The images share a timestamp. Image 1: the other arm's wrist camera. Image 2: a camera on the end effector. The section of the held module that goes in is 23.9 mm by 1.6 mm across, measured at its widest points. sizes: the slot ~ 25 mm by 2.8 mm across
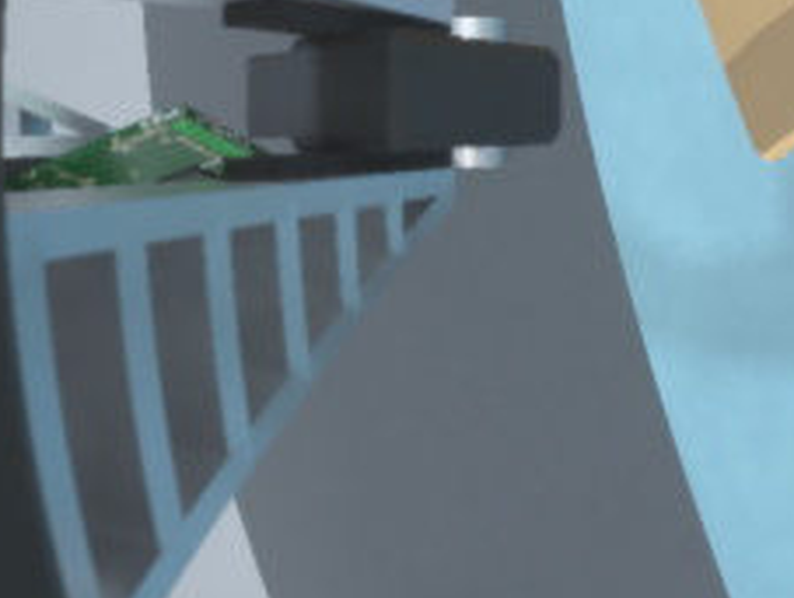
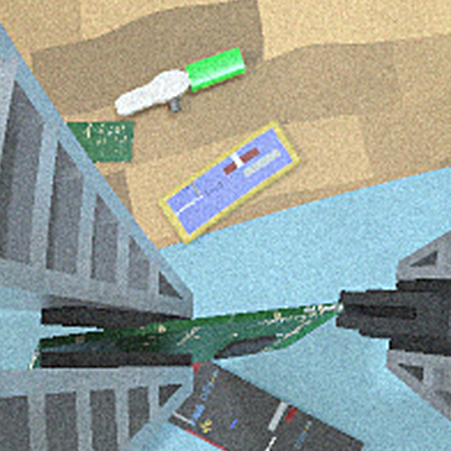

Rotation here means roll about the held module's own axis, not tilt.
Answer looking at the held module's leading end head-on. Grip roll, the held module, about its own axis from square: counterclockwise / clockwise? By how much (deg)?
clockwise, 17°
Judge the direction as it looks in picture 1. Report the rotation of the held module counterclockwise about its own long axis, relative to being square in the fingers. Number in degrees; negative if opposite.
-17
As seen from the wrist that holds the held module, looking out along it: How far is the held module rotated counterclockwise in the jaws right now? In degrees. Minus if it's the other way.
+17
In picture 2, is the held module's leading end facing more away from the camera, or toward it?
away
